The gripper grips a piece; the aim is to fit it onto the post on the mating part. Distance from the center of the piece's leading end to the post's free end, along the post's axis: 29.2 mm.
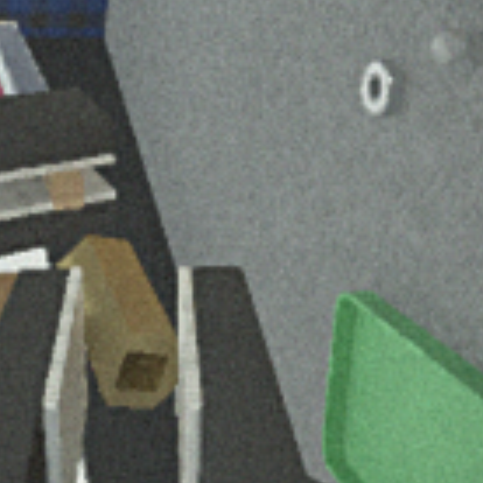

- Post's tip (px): (68, 194)
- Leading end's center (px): (97, 269)
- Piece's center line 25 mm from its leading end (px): (133, 353)
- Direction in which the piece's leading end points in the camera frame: [-0.22, -0.49, 0.84]
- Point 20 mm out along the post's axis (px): (86, 237)
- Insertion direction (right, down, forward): [-0.20, -0.45, 0.87]
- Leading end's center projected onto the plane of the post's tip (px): (69, 201)
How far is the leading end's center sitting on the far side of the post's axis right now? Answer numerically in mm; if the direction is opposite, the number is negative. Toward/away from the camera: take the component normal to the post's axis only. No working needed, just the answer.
2
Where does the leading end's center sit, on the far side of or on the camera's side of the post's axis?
Far side
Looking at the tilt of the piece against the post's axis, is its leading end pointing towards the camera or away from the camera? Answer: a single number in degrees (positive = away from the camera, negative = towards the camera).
-3
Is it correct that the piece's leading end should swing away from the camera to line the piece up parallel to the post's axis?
Yes
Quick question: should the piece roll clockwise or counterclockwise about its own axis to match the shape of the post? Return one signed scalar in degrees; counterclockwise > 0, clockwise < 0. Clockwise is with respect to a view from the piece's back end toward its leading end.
17
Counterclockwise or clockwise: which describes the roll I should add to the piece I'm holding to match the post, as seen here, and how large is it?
Counterclockwise, 17°.
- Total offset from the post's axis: 2 mm
